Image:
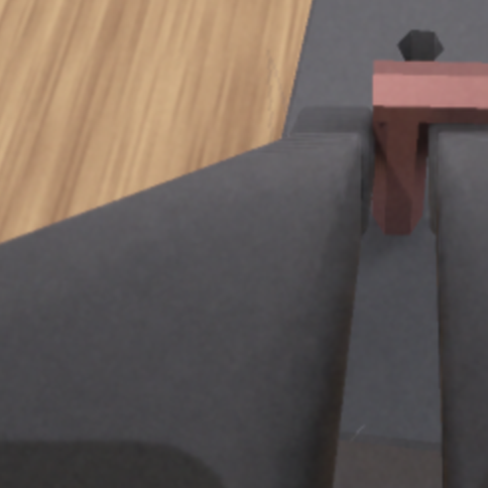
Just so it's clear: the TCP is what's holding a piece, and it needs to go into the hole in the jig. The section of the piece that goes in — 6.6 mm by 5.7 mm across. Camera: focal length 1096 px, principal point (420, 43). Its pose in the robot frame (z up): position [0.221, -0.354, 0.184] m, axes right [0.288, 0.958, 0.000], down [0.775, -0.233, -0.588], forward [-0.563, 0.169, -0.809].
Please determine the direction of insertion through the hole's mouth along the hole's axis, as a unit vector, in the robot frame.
[0.00, 0.00, -1.00]
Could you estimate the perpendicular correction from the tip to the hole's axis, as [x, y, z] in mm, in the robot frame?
[-25.8, 10.9, 0.0]
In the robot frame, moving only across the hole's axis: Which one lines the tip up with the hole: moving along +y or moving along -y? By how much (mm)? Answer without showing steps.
+y, 10.9 mm
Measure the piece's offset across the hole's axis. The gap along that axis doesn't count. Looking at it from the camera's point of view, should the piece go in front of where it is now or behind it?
behind
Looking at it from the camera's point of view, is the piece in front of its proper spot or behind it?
front
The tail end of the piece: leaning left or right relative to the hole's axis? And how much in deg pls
right, 2°
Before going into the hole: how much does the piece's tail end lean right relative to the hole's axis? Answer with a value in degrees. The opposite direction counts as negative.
2
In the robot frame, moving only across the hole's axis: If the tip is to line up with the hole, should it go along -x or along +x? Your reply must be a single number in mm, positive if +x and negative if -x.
-25.8
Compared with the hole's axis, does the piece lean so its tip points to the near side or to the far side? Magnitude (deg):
far side, 1°
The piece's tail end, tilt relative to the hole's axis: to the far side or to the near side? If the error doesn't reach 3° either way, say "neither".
neither
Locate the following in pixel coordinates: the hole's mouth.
(420, 47)
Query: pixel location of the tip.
(397, 216)
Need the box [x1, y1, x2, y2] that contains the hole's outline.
[397, 29, 443, 64]
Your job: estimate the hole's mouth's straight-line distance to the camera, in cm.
16.2 cm
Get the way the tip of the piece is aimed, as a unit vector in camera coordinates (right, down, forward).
[-0.04, 0.57, 0.82]
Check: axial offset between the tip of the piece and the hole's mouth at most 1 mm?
yes
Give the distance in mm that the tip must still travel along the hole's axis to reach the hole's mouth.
0.3 mm
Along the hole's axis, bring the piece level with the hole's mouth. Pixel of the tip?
(397, 217)
